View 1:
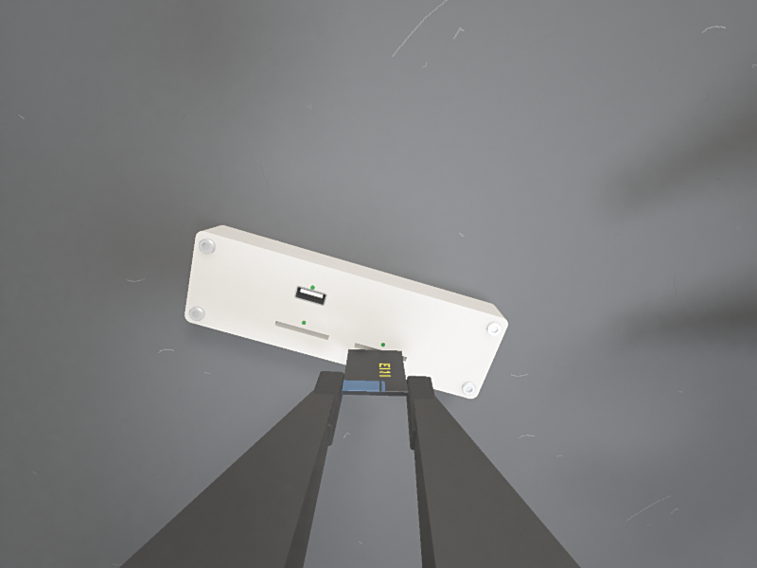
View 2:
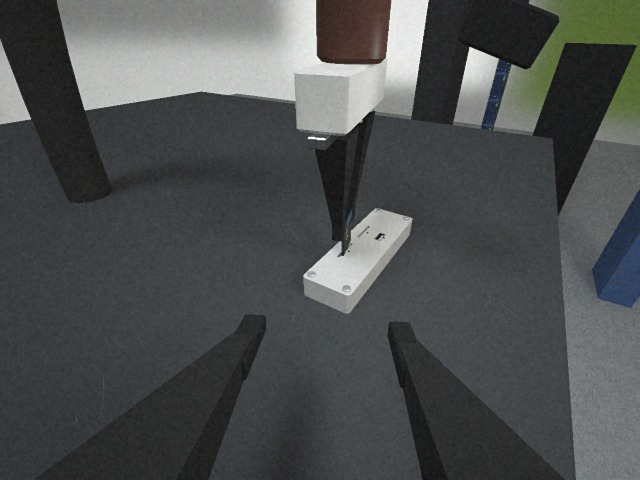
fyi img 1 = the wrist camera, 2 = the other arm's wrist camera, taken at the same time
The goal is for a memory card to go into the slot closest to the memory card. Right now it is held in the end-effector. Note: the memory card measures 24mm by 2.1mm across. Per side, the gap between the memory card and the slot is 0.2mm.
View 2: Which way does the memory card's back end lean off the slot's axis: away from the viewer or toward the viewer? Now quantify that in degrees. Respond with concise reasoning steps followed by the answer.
If it were straight, the memory card would be seen about 56° from end-on
It's seen about 53° from end-on
Its back end leans 56 - 53 = 3° toward the viewer, so its leading end points away from the viewer
So: 3° toward

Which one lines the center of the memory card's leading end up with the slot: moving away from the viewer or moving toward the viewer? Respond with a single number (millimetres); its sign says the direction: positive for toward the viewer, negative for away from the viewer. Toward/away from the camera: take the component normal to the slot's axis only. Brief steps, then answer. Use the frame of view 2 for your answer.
View 2: leading end at (346, 247), slot at (344, 250)
View 1: leading end at (375, 351), slot at (380, 352)
Let g be the gap along the axis, d the offset away from view 2's camera, and s the offset to the right in view 2
s ≈ 1.0 mm
In view 2 it looks 1.9 mm out along the axis: 0.82 g + 0.57 d = 1.9
In view 1 it looks -2.5 mm across the axis (right is positive): -0.97 d - 0.24 s = -2.5
Solving: g = 0.7 mm, d = 2.3 mm
So: 2.3

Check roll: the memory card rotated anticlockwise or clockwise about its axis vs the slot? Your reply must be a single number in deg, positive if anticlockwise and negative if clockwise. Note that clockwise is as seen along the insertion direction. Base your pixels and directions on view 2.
14

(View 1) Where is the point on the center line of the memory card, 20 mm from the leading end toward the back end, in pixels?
(375, 375)

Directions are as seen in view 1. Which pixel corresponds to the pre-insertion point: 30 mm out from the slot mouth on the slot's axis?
(378, 390)

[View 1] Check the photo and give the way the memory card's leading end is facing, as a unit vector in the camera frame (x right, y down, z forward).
[-0.02, -0.31, 0.95]

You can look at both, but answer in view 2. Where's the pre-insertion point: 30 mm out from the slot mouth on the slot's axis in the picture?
(346, 219)

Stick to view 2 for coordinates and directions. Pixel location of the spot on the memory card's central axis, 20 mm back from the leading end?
(346, 228)

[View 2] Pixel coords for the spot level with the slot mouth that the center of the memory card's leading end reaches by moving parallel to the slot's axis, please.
(346, 248)

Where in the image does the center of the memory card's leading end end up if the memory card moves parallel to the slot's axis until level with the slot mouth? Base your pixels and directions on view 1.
(375, 351)

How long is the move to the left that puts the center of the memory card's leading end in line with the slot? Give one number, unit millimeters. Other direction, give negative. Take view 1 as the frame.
-2.5
